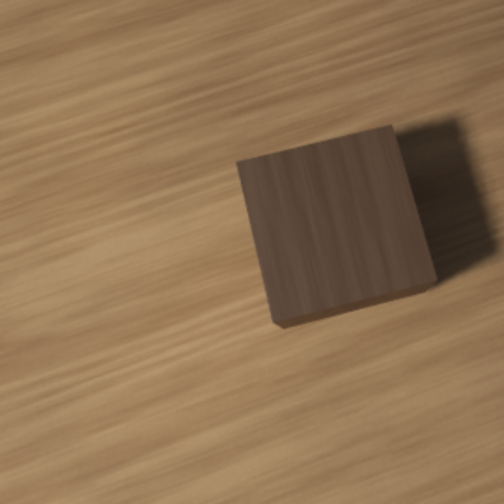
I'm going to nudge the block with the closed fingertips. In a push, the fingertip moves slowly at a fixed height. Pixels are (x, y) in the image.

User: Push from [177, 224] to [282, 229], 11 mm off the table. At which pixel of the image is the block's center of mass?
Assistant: [335, 230]

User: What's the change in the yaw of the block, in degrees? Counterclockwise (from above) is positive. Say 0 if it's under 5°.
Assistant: 0
